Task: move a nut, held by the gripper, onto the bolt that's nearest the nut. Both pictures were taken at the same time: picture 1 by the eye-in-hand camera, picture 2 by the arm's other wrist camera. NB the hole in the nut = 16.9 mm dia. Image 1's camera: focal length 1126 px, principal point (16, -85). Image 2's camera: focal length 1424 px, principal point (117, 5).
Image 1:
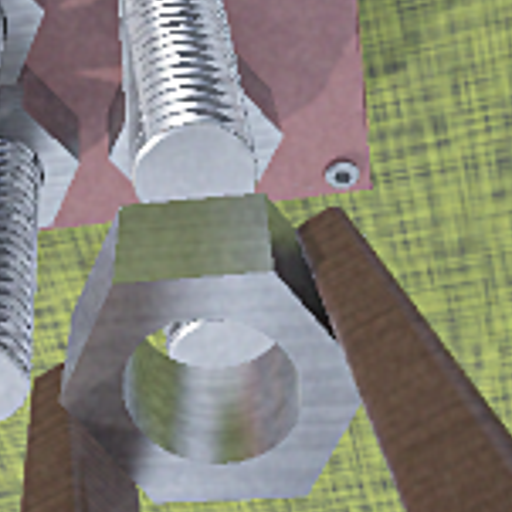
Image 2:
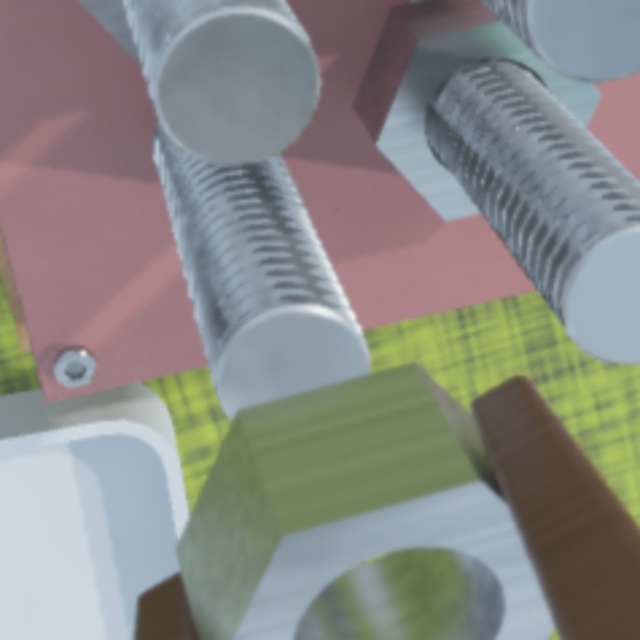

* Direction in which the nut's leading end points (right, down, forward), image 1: [0.14, -0.31, 0.94]
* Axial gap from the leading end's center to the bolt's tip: 19.5 mm
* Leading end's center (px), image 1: (208, 302)
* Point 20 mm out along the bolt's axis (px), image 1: (212, 300)
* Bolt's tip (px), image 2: (294, 377)
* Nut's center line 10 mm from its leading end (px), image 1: (210, 366)
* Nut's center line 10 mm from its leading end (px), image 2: (383, 592)
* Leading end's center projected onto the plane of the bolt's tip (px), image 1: (192, 182)

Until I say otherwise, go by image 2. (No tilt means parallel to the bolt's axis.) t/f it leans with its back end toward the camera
false

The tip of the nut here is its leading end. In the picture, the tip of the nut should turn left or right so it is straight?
right

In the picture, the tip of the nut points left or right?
left
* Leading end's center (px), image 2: (343, 498)
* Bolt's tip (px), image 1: (194, 178)
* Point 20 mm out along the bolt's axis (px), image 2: (341, 509)
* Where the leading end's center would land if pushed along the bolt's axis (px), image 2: (297, 370)

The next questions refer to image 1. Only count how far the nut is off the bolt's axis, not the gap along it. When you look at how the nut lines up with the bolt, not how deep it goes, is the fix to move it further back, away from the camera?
No

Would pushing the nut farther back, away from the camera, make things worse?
Yes
